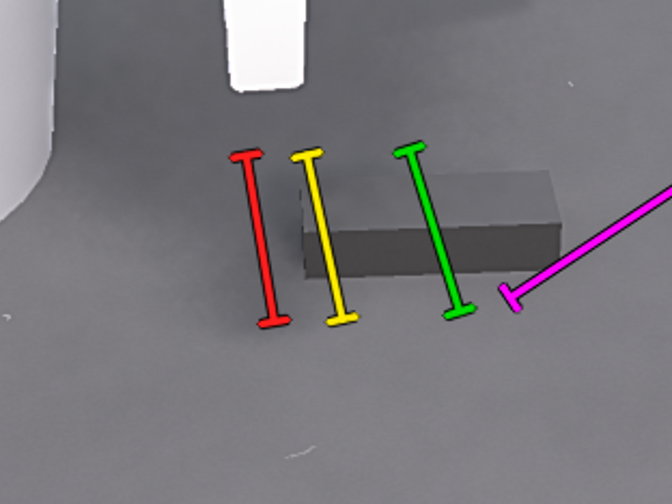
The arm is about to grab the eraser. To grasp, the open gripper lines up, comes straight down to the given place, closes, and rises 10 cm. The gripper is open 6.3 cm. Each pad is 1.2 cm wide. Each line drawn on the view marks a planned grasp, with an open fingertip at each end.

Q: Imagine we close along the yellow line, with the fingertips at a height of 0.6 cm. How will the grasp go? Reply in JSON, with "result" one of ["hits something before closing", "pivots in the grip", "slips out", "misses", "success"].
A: {"result": "success"}
